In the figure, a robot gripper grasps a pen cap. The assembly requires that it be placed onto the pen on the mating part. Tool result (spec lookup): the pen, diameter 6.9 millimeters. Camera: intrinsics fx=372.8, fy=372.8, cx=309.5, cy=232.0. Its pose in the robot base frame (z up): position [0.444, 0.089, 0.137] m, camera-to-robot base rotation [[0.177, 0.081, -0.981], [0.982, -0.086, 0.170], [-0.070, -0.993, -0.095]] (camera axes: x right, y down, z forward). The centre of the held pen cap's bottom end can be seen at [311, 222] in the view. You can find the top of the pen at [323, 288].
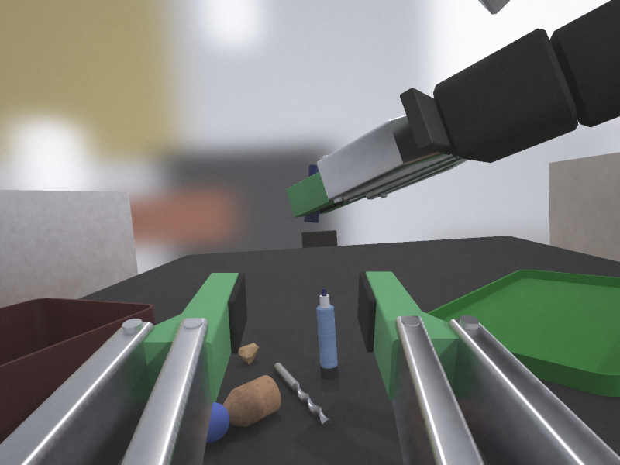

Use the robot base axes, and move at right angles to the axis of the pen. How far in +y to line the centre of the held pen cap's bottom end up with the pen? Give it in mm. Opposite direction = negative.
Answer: 6.6
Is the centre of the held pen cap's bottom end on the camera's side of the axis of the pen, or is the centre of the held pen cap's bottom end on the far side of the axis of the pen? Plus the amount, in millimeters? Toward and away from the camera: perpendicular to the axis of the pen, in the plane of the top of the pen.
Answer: Can't tell exactly from this view: probably between 17.0 mm to the camera's side and 5.0 mm to the camera's side. A closer look or another angle would help.
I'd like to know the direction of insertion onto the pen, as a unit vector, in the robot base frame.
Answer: [0.00, 0.00, -1.00]
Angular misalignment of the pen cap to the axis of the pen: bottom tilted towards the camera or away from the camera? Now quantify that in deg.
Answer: 2° towards
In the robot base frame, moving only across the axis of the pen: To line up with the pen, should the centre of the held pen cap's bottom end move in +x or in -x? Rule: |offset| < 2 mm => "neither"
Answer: -x
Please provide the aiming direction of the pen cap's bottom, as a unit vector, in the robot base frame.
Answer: [0.01, -0.16, -0.99]
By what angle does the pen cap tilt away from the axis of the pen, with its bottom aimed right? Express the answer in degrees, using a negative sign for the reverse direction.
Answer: -9
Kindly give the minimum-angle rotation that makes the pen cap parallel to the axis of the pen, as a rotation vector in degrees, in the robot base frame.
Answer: [9, 1, 0]
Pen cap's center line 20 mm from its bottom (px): [313, 191]
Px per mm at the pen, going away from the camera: 0.4
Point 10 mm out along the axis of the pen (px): [322, 273]
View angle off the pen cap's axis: 88°
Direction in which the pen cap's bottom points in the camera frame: [-0.09, 0.99, 0.05]
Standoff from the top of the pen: 45.5 mm
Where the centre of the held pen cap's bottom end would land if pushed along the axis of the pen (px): [316, 291]
